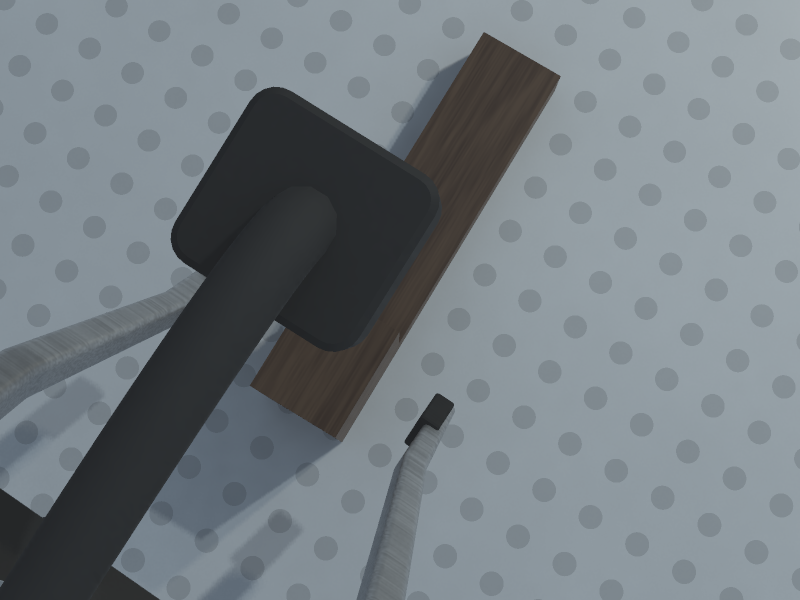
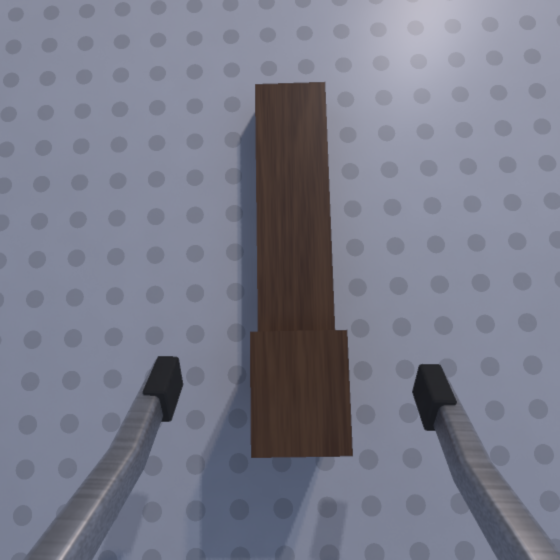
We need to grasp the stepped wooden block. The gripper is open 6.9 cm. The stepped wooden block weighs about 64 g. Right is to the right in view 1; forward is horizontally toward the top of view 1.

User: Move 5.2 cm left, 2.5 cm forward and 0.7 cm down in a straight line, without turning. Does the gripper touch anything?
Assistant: Yes.
